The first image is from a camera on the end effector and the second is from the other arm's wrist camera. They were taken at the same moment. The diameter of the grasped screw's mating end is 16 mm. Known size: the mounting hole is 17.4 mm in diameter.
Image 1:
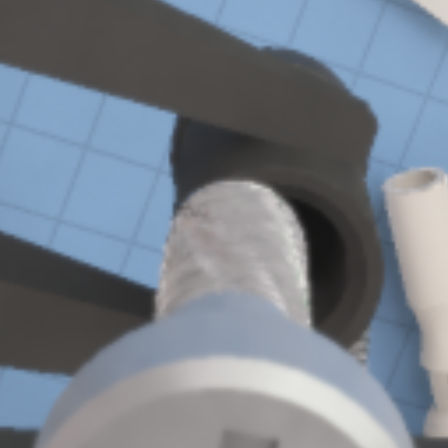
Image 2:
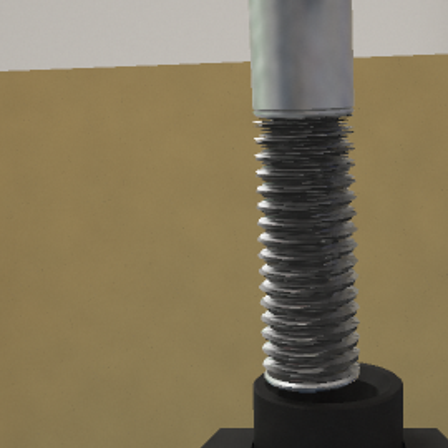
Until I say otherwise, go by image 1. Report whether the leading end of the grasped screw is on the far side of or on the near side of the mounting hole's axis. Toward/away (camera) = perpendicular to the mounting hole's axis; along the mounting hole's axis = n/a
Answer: near side
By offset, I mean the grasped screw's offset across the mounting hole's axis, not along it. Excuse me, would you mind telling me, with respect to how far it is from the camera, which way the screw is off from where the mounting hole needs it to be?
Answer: Too near the camera
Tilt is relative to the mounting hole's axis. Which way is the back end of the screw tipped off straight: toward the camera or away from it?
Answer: The back end is tipped toward the camera.
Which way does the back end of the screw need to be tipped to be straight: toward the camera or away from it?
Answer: The back end needs to be tipped away from the camera.
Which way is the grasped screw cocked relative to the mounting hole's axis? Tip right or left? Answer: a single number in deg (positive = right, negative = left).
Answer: 0
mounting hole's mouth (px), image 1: (275, 273)
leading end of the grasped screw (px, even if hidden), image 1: (235, 245)
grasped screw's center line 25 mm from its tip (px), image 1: (232, 312)
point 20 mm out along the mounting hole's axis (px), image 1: (278, 333)
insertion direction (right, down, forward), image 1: [0.00, -0.17, 0.99]
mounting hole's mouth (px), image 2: (328, 381)
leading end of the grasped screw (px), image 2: (312, 376)
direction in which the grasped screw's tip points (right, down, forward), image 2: [0.03, 0.98, 0.19]
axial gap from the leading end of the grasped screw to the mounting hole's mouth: 2.8 mm
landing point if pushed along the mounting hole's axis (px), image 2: (312, 393)
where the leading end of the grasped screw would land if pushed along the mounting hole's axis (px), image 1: (235, 238)
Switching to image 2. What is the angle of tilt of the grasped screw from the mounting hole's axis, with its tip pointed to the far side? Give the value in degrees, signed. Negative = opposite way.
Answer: 1
